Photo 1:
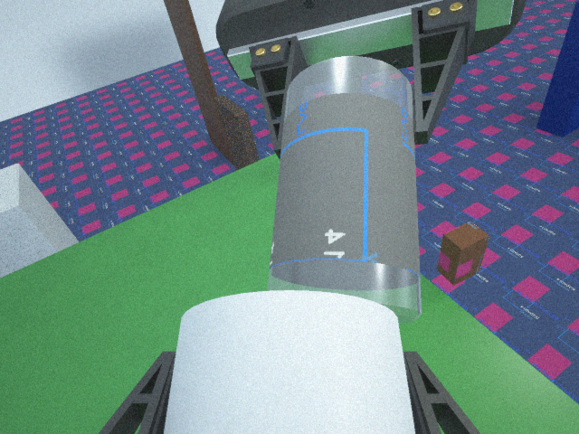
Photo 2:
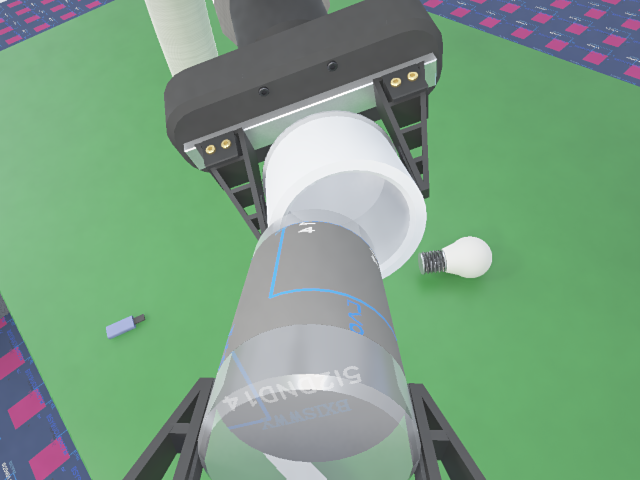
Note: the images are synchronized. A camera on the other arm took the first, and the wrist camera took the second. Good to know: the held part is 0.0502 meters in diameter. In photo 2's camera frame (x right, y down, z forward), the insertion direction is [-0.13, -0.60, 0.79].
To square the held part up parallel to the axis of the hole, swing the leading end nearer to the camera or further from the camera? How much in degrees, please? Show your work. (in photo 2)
Leading end at (315, 263)
50 mm back along its center line: (312, 347)
If it were straight, that would be at (334, 365)
The difference has a component of 19.6 px nearer to the camera
At about 2.01 px/mm, that's 19.6 / 2.01 = 9.8 mm
Its back end leans asin(9.8 / 50) = 11° that way, so its leading end points further from the camera
Final answer: 11° nearer
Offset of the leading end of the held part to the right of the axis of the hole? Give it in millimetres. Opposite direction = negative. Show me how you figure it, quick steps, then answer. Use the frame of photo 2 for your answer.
Leading end at (315, 263), hole at (348, 232)
Gap along the axis ≈ 5.2 mm
Pushed straight in, it lands at (313, 255)
Its miss has a component of 39.6 px to the left
Scale that way ≈ 2.41 px/mm
Offset = 39.6 / 2.41 = 16.4 mm
Final answer: -16.4
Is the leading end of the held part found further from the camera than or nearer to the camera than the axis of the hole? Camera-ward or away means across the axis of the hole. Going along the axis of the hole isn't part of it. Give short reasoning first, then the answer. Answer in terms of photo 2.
Photo 2: leading end at (315, 263), hole at (348, 232)
Photo 1: leading end at (341, 317), hole at (289, 328)
Let g be the gap along the axis, d the offset away from photo 2's camera, and s the offset to the right in photo 2
s ≈ -16.4 mm
In photo 2 it looks 7.9 mm out along the axis: 0.61 g + 0.79 d + 0.06 s = 7.9
In photo 1 it looks 3.5 mm out along the axis: 0.97 g - 0.26 d - 0.03 s = 3.5
Solving: g = 5.1 mm, d = 7.3 mm
Final answer: further
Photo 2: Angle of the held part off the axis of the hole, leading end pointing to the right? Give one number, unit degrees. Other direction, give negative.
6
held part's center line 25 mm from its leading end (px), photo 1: (343, 244)
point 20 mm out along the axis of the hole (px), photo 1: (289, 268)
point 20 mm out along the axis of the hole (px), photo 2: (358, 263)
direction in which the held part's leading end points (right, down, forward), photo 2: [0.01, -0.46, 0.89]
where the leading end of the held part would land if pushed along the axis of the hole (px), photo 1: (342, 332)
